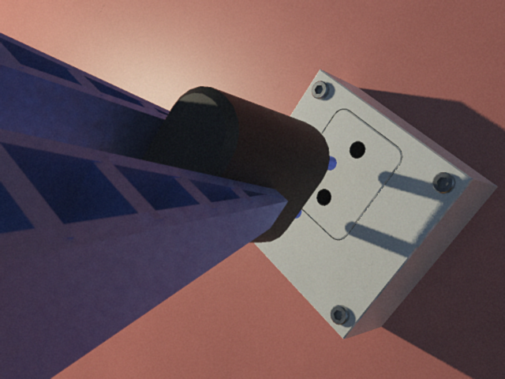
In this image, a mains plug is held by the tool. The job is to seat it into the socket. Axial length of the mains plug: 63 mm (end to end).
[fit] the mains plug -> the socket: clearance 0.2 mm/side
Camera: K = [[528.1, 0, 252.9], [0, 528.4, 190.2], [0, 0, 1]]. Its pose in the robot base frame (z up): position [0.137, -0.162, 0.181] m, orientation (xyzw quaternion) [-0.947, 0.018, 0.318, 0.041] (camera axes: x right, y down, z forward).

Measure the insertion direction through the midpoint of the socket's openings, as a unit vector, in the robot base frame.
[0.00, 0.00, -1.00]
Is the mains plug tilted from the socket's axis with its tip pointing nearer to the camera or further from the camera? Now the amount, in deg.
2 degrees further
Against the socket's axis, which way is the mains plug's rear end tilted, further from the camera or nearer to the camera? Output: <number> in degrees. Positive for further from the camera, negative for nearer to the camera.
-2
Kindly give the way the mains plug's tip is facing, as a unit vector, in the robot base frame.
[-0.05, -0.01, -1.00]
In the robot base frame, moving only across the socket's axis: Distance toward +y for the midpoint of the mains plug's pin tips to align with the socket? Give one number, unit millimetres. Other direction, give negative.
5.0
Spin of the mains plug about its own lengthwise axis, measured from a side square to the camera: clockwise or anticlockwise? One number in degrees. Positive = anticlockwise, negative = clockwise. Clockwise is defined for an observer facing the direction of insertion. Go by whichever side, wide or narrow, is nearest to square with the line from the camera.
-29
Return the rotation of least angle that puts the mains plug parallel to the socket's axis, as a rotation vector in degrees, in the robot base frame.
[0, -3, 0]
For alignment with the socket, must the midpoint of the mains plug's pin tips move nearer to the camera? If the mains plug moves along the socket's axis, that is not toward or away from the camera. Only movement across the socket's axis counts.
yes
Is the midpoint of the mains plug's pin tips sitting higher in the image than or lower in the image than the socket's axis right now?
lower
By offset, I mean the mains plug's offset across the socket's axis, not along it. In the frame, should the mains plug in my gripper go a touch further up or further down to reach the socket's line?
up
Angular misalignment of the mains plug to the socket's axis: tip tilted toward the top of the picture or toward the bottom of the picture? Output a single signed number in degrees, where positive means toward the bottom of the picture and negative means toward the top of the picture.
1
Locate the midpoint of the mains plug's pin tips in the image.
(313, 188)
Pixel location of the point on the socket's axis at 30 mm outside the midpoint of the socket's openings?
(289, 164)
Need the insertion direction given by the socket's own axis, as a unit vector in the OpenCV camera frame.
[0.60, 0.07, 0.79]
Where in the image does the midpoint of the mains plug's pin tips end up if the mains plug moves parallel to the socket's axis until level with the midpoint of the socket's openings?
(328, 190)
